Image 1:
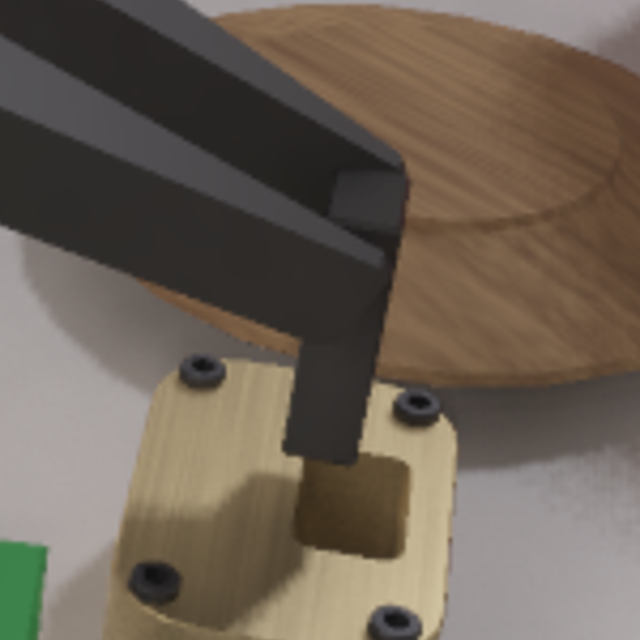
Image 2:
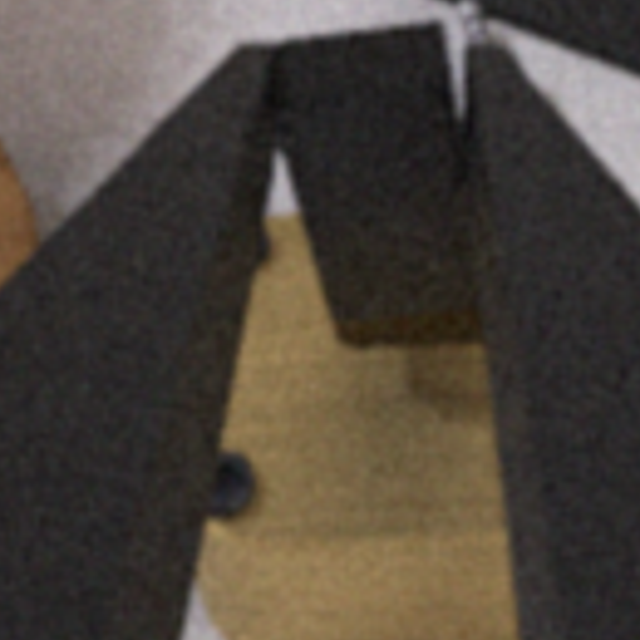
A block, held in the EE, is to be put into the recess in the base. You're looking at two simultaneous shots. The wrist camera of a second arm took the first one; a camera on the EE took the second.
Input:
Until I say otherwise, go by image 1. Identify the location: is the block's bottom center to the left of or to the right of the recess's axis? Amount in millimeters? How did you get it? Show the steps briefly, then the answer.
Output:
Bottom at (323,431), recess at (353,501)
Gap along the axis ≈ 8.2 mm
Pushed straight in, it lands at (312,484)
Its miss has a component of 42.8 px to the left
Scale that way ≈ 8.62 px/mm
Offset = 42.8 / 8.62 = 5.0 mm
So: 5.0 mm left
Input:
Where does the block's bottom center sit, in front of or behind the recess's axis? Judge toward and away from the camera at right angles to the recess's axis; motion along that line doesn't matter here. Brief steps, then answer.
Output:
Image 1: bottom at (323,431), recess at (353,501)
Image 2: bottom at (408,281), recess at (426,291)
Let g be the gap along the axis, d the offset away from image 1's camera, and s the offset to the right in image 1
s ≈ -5.0 mm
In image 1 it looks 7.4 mm out along the axis: 0.79 g + 0.62 d + 0.01 s = 7.4
In image 2 it looks -1.7 mm across the axis (right is positive): -1.0 d + 0.01 s = -1.7
Solving: g = 8.1 mm, d = 1.6 mm
So: Behind
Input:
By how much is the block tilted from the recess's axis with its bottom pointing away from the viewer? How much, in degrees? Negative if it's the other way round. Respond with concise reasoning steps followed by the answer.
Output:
Bottom at (323,431)
30 mm back along its center line: (368,198)
If it were straight, that would be at (367,214)
The difference has a component of 18.1 px away from the viewer
At about 4.76 px/mm, that's 18.1 / 4.76 = 3.8 mm
Its tail end leans asin(3.8 / 30) = 7° that way, so its bottom points toward the viewer
So: -7
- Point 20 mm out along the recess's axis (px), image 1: (382,365)
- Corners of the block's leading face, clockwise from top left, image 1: (298,396), (360,407), (350,467), (285,455)
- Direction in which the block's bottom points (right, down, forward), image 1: [-0.04, 0.85, 0.52]
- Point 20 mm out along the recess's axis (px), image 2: (422,159)
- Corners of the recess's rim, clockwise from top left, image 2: (333,245), (513,238), (526,341), (331,349)
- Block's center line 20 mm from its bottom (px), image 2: (375,141)
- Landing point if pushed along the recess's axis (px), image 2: (410,332)
